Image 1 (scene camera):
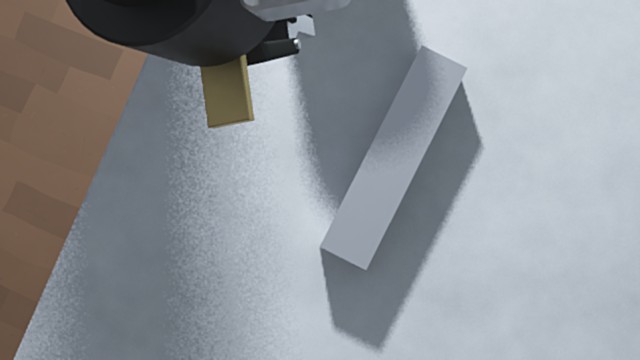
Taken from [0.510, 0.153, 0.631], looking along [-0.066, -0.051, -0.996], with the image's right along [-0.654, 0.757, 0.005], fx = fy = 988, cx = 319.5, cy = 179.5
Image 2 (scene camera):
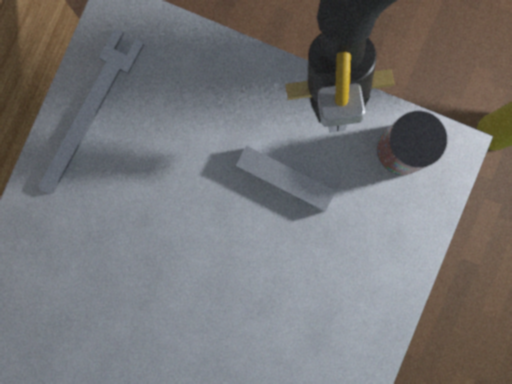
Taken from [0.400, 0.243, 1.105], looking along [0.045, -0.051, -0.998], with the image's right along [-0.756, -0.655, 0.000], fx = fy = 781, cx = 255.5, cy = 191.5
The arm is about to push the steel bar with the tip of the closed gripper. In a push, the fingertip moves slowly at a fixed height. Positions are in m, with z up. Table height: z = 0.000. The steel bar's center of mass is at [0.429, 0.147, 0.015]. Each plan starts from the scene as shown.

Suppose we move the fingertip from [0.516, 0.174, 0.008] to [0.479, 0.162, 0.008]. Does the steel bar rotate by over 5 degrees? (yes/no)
no

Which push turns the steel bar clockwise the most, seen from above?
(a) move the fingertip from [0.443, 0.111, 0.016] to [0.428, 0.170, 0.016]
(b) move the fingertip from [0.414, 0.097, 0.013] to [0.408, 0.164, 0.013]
(b)
